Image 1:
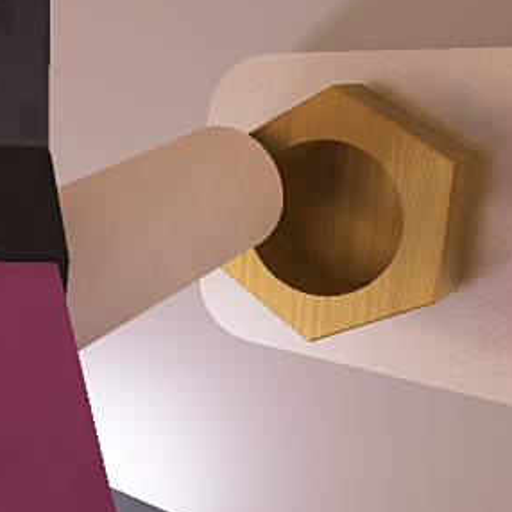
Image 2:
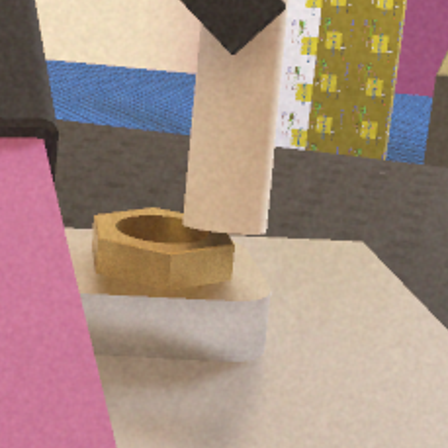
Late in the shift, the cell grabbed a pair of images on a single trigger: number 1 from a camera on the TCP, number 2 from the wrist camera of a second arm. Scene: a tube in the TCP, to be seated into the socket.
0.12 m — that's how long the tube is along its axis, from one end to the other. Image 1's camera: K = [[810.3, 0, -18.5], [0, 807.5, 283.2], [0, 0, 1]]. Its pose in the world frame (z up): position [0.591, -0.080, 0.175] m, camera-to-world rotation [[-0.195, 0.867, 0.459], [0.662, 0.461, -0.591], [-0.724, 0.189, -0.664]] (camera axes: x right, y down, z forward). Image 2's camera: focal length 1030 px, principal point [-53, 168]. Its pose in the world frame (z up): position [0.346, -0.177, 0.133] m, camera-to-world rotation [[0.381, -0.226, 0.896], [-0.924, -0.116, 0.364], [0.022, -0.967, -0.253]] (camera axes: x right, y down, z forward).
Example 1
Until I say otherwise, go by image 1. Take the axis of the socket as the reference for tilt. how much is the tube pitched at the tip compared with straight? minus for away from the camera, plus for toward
+5.3°

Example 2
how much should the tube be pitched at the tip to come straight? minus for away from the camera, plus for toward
-5.3°

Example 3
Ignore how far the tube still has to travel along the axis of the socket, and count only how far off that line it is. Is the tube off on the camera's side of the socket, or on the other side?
the other side

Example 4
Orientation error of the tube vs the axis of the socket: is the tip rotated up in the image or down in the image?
up

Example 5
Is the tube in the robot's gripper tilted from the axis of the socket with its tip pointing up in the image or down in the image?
up
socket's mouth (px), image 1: [319, 219]
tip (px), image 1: [222, 189]
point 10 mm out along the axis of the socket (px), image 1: [291, 227]
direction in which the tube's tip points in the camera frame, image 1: [0.73, -0.35, 0.58]
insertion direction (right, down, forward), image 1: [0.72, -0.19, 0.66]
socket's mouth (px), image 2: [161, 228]
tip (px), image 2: [224, 227]
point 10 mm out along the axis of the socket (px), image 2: [164, 195]
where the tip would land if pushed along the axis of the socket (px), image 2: [223, 235]
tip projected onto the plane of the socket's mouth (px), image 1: [229, 188]
